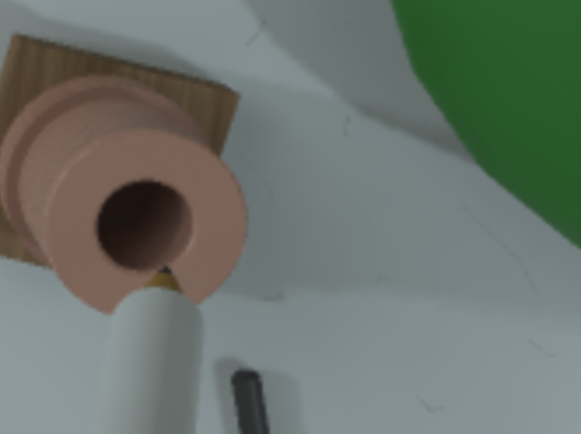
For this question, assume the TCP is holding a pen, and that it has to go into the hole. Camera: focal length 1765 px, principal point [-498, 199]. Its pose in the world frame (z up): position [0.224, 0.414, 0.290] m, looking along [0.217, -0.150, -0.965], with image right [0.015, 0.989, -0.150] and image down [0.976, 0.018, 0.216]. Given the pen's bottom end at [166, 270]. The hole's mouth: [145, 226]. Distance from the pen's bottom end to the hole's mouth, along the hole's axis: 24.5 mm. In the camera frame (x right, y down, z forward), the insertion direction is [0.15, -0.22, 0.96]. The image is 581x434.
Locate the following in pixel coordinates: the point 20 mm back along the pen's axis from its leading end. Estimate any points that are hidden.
[155, 345]
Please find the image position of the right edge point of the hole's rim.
[194, 228]
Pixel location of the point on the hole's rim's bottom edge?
[141, 271]
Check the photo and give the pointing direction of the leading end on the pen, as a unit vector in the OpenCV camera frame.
[0.38, -0.39, 0.84]
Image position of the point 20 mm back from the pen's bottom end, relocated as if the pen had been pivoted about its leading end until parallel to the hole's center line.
[204, 316]
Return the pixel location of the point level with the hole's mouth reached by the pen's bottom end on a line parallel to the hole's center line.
[127, 224]
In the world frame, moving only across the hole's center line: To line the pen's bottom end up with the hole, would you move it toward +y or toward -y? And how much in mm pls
2.3 mm +y
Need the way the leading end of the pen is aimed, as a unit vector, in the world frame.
[-0.19, 0.24, -0.95]
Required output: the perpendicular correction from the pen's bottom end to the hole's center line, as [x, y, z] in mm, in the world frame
[0.3, 2.3, 0.0]
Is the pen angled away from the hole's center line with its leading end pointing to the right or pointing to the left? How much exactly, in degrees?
14° right
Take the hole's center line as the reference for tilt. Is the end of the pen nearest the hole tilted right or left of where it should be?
right
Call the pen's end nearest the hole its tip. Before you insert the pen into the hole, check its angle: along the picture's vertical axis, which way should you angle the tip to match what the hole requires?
Down
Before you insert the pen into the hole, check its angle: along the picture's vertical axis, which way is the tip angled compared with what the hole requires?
Up
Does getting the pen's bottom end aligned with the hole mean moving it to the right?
Yes
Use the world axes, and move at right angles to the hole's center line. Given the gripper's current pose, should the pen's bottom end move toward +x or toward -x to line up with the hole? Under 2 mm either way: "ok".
ok
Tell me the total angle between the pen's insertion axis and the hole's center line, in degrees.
18
